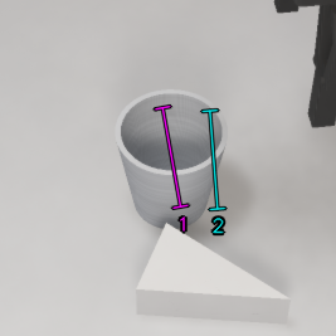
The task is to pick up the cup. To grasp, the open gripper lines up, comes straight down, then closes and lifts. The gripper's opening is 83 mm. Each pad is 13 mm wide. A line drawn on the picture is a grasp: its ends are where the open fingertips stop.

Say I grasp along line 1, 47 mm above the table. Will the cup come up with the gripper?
Yes.
